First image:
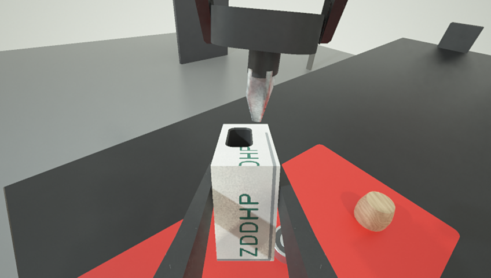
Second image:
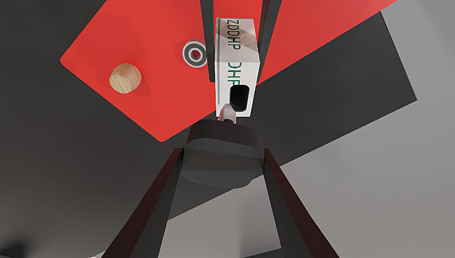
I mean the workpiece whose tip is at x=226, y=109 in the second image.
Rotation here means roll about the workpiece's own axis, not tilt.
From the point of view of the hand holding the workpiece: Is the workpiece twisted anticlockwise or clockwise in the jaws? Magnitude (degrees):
clockwise, 12°
